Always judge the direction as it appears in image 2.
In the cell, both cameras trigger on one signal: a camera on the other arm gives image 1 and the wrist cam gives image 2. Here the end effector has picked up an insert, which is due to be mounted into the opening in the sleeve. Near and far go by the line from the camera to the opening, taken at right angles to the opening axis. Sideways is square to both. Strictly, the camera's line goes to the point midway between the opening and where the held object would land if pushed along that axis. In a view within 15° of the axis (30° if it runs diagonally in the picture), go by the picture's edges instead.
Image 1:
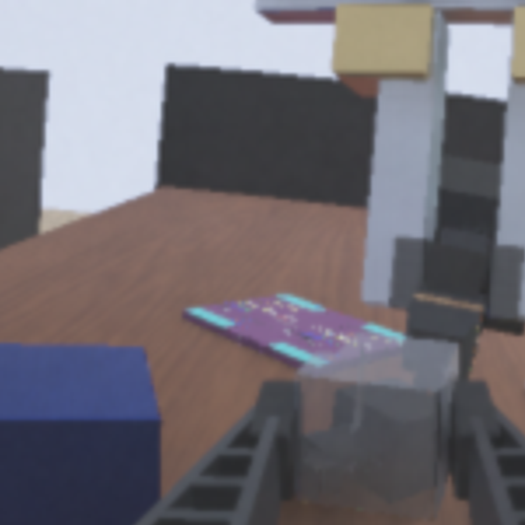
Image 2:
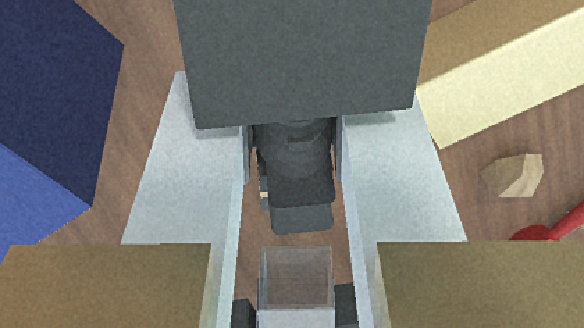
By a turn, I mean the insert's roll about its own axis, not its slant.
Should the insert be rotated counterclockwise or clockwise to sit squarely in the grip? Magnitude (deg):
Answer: clockwise, 6.3°

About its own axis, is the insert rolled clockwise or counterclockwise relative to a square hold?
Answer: counterclockwise

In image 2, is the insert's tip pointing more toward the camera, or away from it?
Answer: away
